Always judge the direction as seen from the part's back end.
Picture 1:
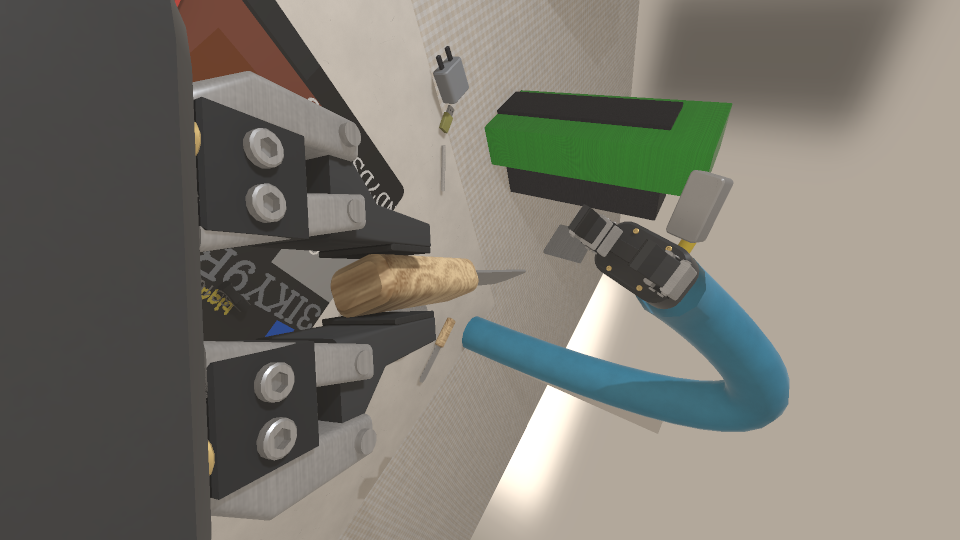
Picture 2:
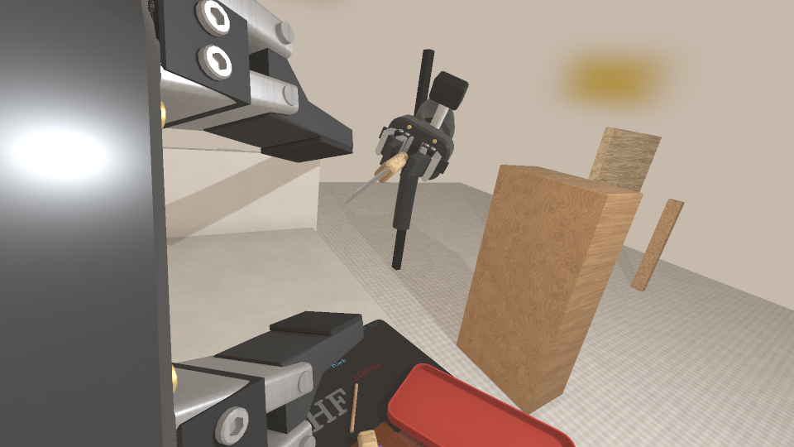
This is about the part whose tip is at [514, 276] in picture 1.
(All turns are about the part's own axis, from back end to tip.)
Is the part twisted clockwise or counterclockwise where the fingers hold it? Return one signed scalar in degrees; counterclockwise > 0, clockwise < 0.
18
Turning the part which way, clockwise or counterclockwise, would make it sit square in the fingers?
clockwise
